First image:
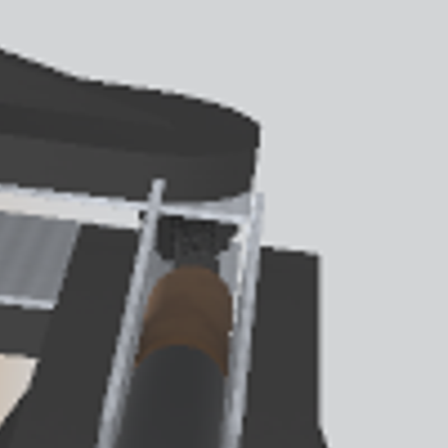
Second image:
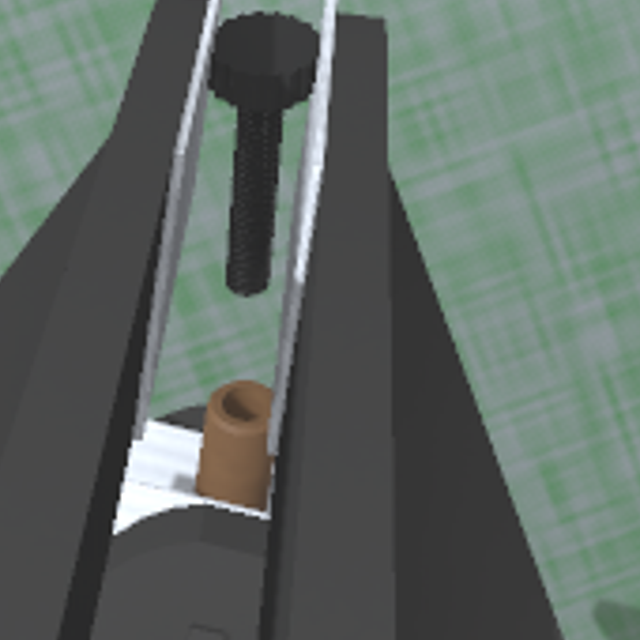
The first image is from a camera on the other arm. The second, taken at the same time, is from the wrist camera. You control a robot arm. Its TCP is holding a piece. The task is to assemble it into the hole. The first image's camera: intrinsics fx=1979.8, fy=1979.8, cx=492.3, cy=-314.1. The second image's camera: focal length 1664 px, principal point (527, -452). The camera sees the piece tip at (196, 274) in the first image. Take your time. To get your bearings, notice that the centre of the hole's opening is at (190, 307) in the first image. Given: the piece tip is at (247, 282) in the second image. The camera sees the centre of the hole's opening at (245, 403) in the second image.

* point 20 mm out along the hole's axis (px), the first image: (203, 228)
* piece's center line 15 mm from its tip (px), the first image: (192, 230)
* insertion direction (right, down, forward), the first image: [0.10, 0.03, -0.99]
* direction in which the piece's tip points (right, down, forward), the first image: [0.17, -0.02, -0.98]
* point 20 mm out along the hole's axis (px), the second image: (277, 205)
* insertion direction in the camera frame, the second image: [-0.17, 0.96, 0.20]
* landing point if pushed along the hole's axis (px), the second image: (228, 401)
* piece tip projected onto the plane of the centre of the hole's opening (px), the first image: (188, 326)

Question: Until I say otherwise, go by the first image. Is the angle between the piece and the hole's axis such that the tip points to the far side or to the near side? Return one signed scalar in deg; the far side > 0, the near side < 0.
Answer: -4

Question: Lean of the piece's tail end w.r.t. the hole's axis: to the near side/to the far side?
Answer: far side

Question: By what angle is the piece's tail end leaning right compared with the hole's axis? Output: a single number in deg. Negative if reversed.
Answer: -4

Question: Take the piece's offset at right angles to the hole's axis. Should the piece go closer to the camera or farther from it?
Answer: Closer

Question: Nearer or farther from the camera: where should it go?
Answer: nearer

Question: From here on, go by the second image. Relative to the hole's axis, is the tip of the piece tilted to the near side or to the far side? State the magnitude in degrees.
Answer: far side, 4 degrees

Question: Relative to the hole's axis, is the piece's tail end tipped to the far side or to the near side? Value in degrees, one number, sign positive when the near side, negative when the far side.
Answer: 4
